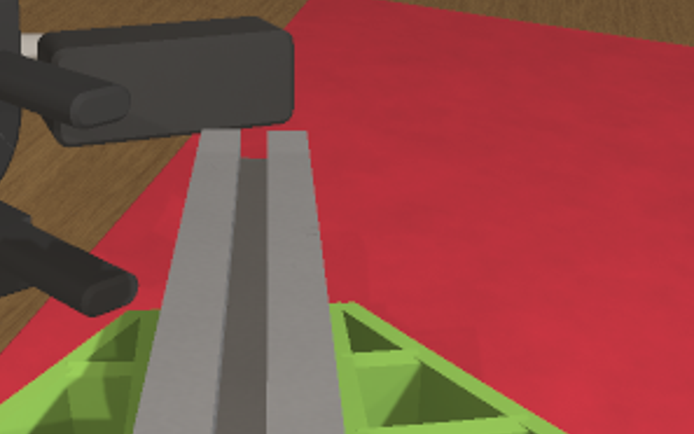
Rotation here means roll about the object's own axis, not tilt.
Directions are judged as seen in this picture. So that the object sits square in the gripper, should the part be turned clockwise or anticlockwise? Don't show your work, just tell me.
anticlockwise
